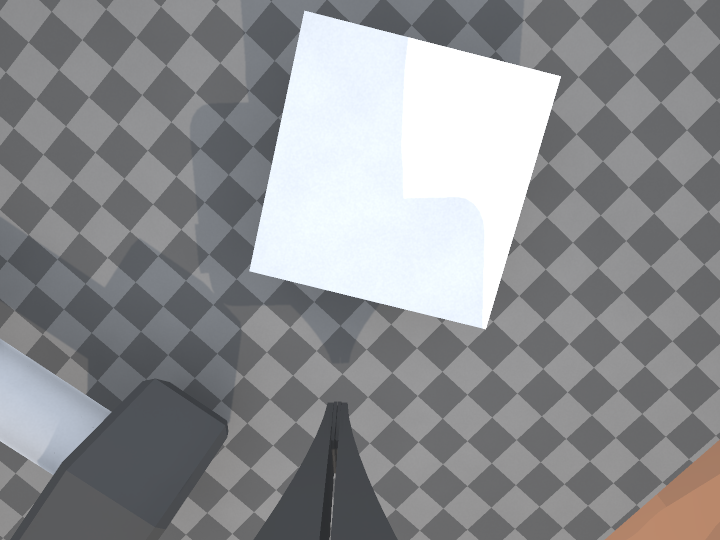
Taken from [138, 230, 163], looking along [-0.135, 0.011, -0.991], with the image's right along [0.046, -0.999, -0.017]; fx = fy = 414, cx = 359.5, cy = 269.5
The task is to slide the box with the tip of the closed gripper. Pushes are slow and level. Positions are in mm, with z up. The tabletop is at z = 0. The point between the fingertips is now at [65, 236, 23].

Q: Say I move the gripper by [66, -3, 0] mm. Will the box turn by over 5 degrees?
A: Yes
